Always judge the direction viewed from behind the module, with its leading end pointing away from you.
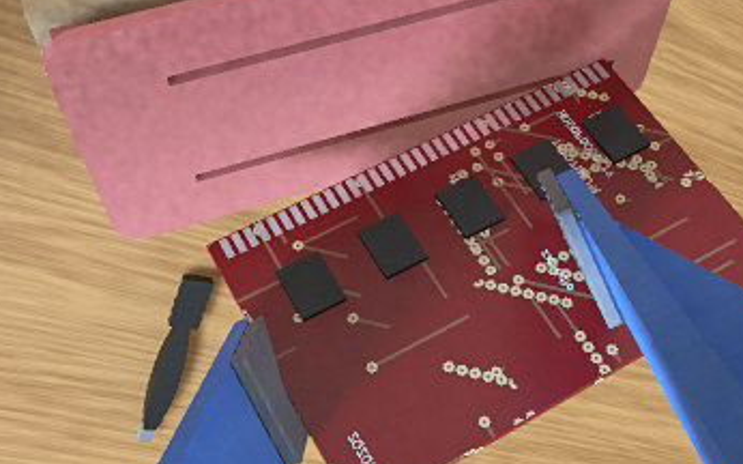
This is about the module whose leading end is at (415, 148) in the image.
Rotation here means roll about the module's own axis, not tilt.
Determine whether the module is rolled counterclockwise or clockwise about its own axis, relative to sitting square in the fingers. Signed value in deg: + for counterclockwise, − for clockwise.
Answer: -19

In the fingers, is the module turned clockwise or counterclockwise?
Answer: Clockwise
